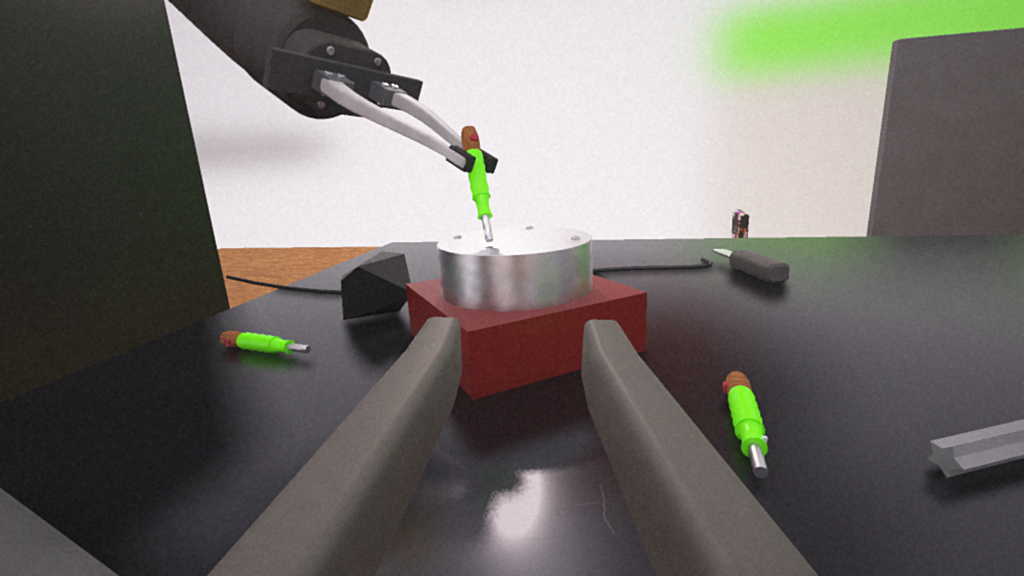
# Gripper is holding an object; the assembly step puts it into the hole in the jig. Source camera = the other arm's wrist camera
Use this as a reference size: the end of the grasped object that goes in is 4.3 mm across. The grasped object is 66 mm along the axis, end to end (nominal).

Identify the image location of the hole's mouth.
(489, 247)
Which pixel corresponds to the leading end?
(489, 240)
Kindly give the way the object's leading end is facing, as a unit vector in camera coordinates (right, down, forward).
[0.19, 0.93, -0.30]
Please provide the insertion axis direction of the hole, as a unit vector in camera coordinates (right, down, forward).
[0.05, 0.96, 0.27]
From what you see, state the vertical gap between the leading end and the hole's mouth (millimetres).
3
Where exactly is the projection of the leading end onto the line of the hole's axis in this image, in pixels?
(489, 240)
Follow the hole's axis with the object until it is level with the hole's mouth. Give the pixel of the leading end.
(490, 247)
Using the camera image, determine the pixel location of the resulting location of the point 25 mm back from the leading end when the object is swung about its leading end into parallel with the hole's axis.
(486, 190)
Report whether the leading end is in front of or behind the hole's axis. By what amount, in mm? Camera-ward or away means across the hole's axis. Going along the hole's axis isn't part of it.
Can't tell exactly from this view: somewhere between 2 mm in front and 10 mm behind. A closer look or another angle would help.
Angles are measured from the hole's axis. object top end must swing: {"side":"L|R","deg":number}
{"side":"R","deg":6}
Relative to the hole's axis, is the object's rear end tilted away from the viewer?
Yes
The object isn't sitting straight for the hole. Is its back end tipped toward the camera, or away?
Away
